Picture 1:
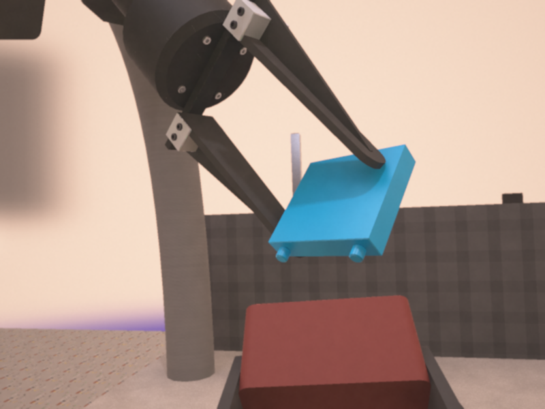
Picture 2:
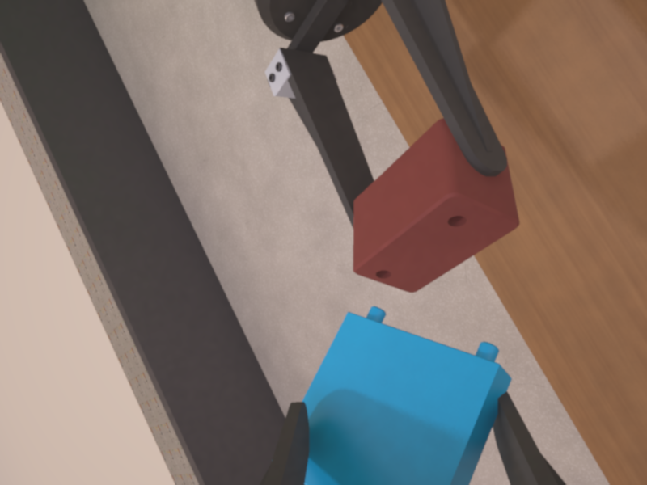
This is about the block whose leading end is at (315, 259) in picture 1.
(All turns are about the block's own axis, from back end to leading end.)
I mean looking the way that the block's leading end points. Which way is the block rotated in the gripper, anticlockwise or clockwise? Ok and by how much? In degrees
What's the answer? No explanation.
Anticlockwise, 28°

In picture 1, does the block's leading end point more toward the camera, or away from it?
Toward

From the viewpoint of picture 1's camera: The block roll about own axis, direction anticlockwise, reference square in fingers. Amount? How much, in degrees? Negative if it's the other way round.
-28

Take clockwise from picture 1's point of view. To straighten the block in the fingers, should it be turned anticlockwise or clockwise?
Anticlockwise
